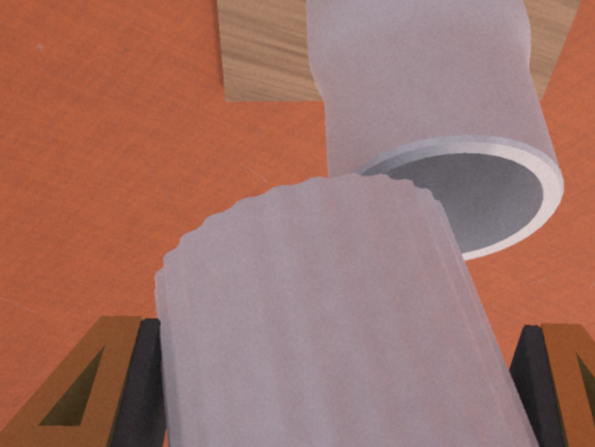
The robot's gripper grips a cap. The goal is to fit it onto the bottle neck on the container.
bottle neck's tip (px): [447, 209]
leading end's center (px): [306, 260]
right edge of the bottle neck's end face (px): [559, 198]
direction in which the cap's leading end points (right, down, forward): [-0.27, -0.70, 0.66]
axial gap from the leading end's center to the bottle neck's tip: 5.7 mm
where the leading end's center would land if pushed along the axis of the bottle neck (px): [305, 219]
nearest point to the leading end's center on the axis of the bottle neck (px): [454, 250]
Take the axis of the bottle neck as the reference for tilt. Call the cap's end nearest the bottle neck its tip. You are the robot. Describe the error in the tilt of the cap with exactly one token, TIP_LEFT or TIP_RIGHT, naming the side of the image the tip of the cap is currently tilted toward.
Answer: TIP_LEFT
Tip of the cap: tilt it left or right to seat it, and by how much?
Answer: Right by 11°
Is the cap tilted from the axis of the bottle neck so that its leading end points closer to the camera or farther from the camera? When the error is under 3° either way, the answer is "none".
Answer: none
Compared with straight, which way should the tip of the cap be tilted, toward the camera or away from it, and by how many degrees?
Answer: Away from the camera, 2°
